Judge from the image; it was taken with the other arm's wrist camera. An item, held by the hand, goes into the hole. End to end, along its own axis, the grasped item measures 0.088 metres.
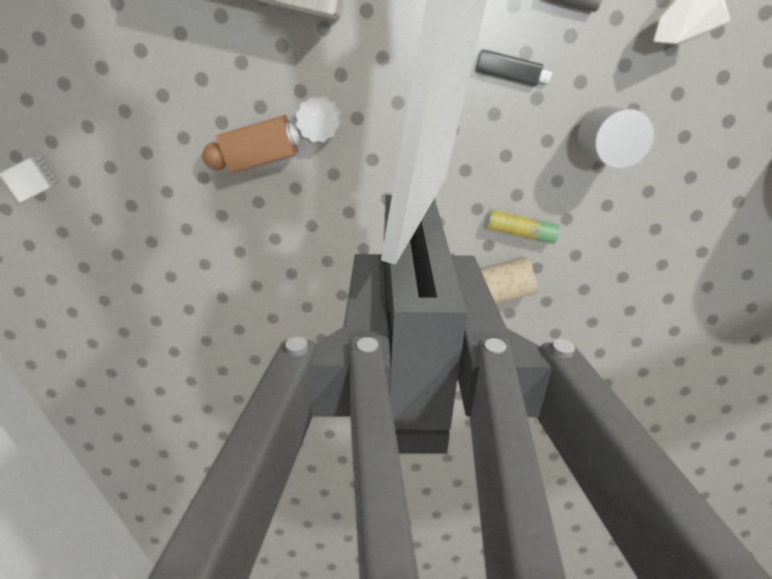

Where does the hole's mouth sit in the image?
(418, 242)

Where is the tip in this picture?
(417, 214)

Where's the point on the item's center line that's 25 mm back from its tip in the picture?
(437, 122)

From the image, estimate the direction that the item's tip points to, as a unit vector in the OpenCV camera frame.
[-0.15, 0.80, 0.58]

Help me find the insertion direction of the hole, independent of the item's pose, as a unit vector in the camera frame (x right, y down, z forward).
[-0.03, 0.85, 0.53]

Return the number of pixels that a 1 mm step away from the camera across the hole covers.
1.7

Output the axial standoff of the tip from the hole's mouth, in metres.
0.0071

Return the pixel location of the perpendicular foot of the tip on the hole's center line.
(420, 218)

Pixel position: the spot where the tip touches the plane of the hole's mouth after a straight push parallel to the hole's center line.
(416, 237)

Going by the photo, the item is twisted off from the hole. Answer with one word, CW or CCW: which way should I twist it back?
CCW

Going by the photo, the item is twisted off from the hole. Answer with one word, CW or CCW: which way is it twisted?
CW

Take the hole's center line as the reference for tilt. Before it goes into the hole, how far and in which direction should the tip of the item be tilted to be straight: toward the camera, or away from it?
3.4° toward the camera

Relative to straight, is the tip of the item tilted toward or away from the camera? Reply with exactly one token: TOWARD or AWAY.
AWAY

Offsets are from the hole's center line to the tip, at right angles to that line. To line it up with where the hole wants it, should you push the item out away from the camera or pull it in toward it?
Pull in

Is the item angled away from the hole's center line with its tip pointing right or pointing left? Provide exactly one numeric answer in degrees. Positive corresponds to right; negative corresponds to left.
-7.0

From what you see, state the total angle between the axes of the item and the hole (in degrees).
7.8
